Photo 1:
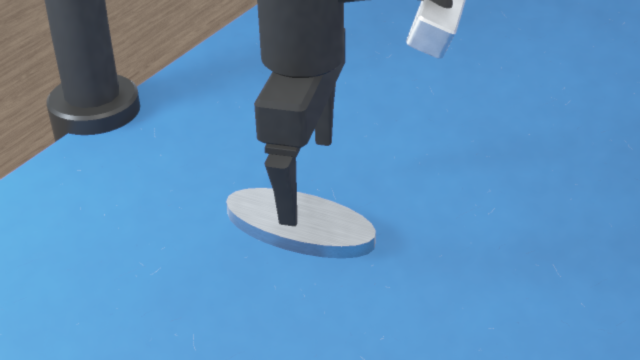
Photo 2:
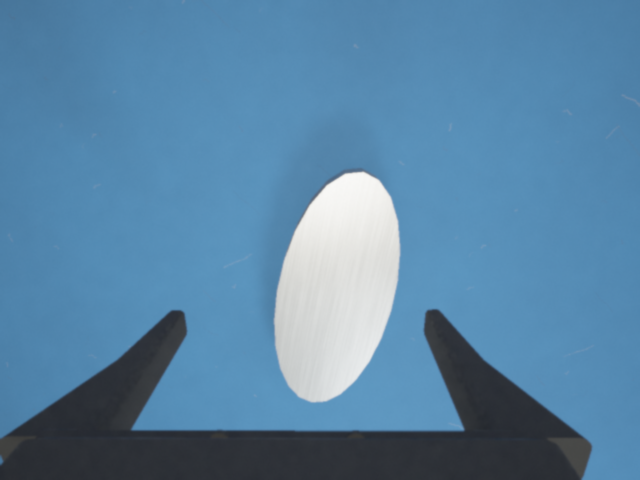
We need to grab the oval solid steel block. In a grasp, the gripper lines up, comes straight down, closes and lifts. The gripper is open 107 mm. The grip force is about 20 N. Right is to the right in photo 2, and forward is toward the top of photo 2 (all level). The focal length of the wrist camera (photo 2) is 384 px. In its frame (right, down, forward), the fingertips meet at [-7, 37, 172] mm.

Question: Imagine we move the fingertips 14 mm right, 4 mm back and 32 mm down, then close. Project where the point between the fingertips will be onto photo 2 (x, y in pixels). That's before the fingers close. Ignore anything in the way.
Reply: [335, 294]

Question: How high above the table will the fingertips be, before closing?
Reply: 6 mm

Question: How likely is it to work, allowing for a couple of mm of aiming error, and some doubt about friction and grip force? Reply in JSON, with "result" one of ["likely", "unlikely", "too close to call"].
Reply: {"result": "likely"}

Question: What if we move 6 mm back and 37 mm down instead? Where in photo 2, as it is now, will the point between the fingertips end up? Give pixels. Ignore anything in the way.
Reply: [308, 295]

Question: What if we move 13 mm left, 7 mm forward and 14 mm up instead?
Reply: [270, 325]

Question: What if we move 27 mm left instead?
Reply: [244, 321]

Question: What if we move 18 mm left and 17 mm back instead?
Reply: [266, 353]
